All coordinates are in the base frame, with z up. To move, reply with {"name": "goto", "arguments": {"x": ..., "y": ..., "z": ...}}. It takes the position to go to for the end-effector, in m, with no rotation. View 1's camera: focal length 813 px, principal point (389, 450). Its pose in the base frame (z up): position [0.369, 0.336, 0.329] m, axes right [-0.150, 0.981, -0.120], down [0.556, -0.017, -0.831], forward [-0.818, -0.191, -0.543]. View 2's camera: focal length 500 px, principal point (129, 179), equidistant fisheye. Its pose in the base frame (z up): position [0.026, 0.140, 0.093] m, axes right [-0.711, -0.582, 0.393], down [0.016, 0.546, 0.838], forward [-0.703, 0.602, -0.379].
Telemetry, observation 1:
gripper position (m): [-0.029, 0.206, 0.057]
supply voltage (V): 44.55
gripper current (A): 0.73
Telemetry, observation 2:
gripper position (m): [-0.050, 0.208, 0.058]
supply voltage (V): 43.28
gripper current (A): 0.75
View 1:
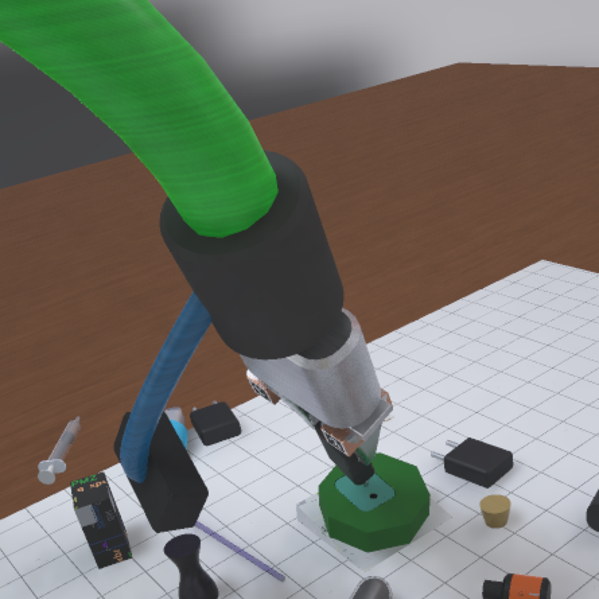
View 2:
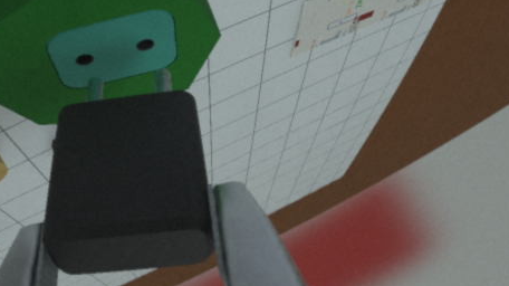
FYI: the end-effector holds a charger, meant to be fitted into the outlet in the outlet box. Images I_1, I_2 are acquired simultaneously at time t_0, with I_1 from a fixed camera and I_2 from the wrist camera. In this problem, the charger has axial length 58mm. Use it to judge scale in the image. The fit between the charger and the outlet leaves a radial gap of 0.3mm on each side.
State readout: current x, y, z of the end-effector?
[-0.050, 0.208, 0.058]

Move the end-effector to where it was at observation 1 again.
{"name": "goto", "arguments": {"x": -0.029, "y": 0.206, "z": 0.057}}

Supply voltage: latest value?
43.28 V

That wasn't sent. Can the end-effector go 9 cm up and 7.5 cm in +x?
{"name": "goto", "arguments": {"x": 0.025, "y": 0.208, "z": 0.148}}
